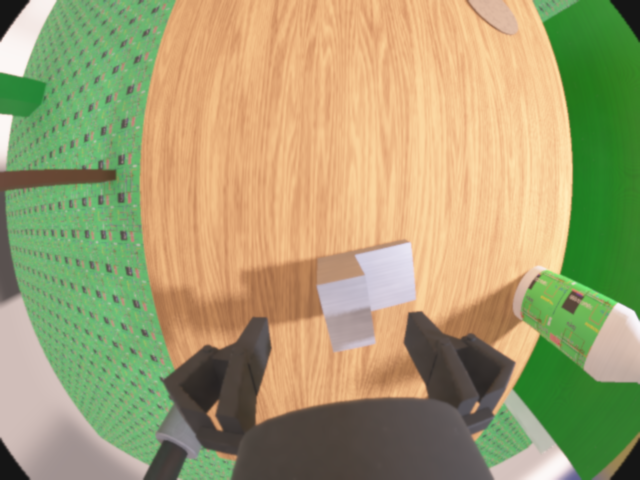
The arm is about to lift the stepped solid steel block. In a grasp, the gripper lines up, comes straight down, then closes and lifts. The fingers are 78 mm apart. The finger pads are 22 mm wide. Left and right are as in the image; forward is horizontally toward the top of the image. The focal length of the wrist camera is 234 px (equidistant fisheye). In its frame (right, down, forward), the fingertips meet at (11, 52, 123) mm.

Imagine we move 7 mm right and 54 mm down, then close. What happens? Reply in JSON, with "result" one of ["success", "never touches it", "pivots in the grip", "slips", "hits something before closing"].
{"result": "success"}

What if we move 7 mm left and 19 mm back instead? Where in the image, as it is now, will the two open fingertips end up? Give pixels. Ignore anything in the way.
(262, 357) and (390, 354)

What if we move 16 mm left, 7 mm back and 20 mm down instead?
(253, 323) and (372, 322)
